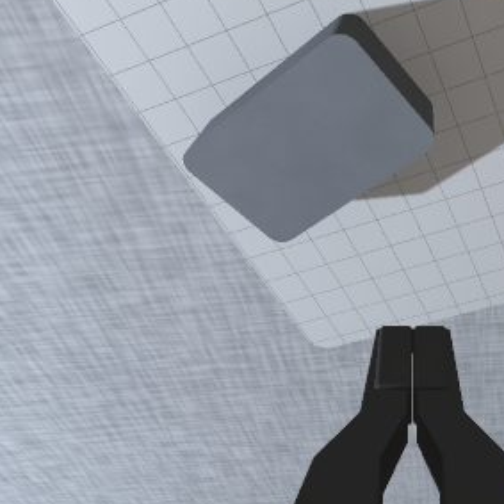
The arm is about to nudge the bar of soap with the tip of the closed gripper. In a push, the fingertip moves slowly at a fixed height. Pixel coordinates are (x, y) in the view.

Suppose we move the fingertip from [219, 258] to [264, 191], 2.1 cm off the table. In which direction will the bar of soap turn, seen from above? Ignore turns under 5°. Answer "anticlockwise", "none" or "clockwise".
none
